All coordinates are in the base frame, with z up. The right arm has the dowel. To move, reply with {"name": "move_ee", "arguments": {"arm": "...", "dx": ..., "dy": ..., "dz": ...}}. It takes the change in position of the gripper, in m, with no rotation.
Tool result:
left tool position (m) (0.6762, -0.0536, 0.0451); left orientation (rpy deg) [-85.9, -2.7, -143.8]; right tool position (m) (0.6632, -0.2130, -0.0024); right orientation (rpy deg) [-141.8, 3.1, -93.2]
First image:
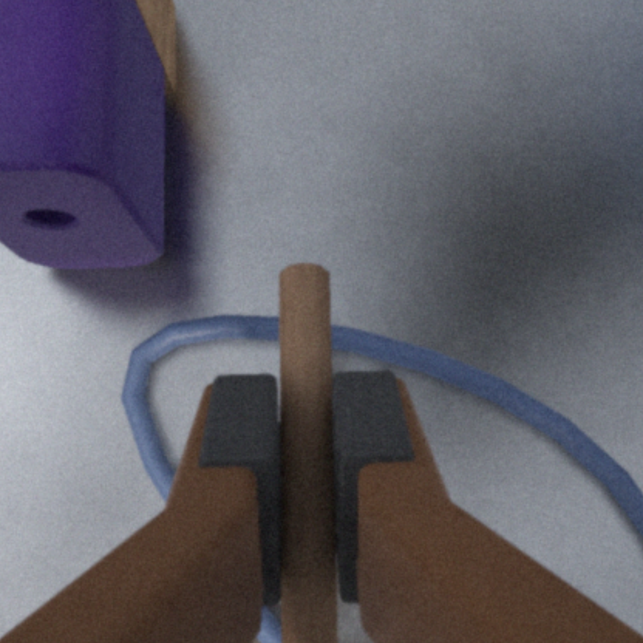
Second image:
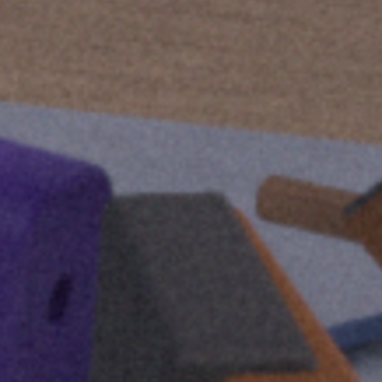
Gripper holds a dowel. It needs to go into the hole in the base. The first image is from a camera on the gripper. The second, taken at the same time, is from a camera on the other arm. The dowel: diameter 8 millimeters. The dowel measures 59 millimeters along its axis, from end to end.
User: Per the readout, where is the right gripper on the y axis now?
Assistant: -0.2130 m
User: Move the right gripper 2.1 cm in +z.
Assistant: {"name": "move_ee", "arguments": {"arm": "right", "dx": 0.0000, "dy": 0.0000, "dz": 0.0210}}
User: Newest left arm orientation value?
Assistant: [-85.9, -2.7, -143.8]
